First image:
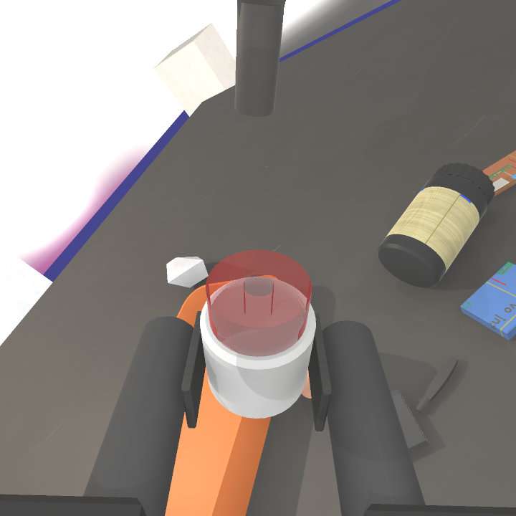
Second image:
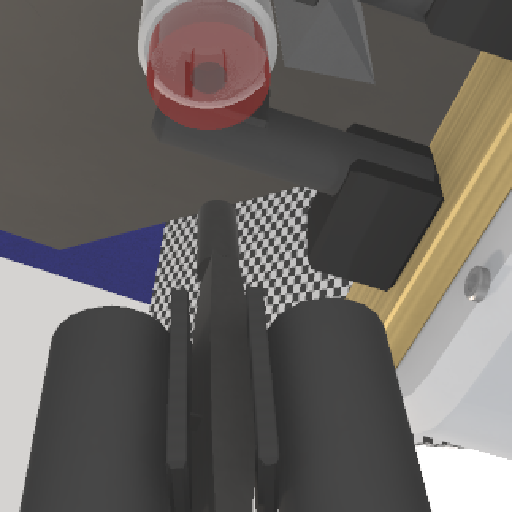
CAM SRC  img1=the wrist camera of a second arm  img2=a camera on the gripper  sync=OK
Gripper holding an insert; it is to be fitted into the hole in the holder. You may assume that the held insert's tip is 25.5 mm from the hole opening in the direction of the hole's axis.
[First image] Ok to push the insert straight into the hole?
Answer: No. Swing the insert's tail end 3.1° to the left, pivoting on its tip. Move the insert 0.001 m to the right and 0.001 m further from the camera. Then push it straight in.
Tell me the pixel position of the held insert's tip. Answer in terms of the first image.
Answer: (254, 109)
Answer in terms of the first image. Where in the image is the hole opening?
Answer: (258, 284)
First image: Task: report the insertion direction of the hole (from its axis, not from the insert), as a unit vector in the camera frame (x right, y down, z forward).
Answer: [-0.01, 0.74, 0.67]
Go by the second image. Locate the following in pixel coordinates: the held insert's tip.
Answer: (217, 214)
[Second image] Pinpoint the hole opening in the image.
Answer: (208, 78)
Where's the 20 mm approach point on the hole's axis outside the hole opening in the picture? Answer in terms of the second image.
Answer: (211, 174)
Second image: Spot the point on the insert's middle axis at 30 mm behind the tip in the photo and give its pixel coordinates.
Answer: (222, 475)
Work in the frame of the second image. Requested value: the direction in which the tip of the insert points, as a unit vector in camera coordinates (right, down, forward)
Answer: [-0.02, -0.52, 0.85]
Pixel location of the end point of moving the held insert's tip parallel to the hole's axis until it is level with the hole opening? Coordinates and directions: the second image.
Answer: (212, 84)
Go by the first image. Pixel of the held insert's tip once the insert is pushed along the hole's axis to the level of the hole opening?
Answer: (253, 287)
